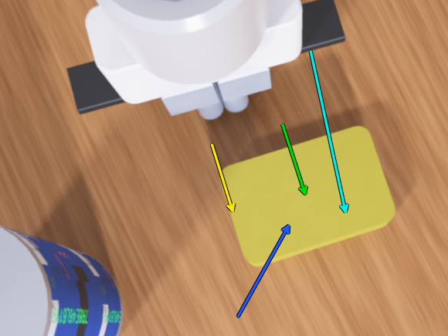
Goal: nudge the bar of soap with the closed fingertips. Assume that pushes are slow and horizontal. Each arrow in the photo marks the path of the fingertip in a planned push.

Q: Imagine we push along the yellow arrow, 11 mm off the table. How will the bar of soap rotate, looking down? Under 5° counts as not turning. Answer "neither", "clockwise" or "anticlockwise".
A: anticlockwise

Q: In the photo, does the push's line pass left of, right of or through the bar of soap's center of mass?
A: Left of it

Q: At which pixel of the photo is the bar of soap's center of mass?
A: [307, 197]

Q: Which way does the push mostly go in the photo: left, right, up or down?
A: down

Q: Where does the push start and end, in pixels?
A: From [212, 144] to [232, 210]
